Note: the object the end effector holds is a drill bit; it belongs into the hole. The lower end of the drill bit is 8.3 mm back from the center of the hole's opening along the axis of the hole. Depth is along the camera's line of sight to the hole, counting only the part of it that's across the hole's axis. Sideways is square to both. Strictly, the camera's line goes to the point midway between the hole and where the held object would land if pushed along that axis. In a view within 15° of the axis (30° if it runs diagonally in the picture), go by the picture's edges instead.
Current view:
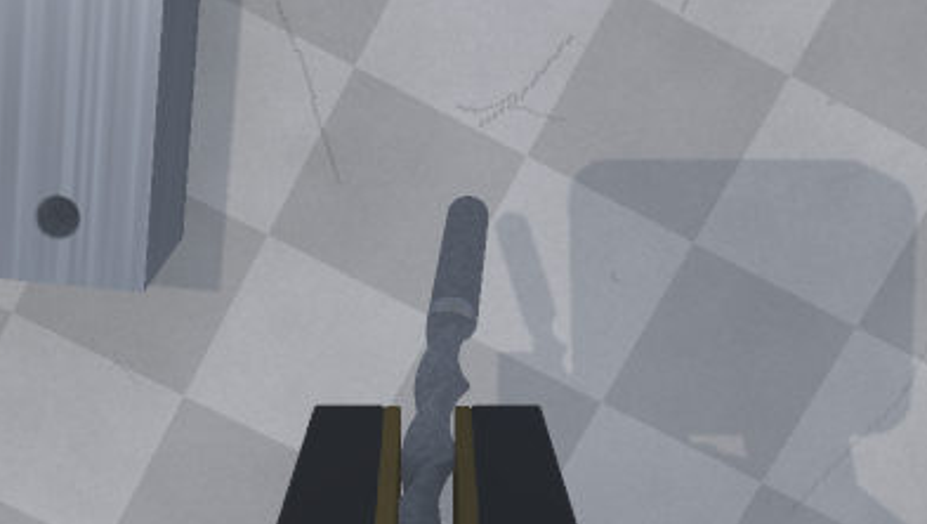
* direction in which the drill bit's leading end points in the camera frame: [0.06, -0.29, 0.95]
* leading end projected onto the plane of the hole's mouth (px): (466, 198)
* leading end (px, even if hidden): (468, 214)
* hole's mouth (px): (57, 217)

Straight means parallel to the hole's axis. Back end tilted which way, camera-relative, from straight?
Away from the camera.

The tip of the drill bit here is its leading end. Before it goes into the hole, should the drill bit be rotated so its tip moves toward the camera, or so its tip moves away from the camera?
It should be rotated so its tip moves away from the camera.
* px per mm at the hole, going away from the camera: 7.5

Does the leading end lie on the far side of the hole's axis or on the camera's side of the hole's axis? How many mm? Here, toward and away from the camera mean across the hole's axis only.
camera's side, 26.9 mm
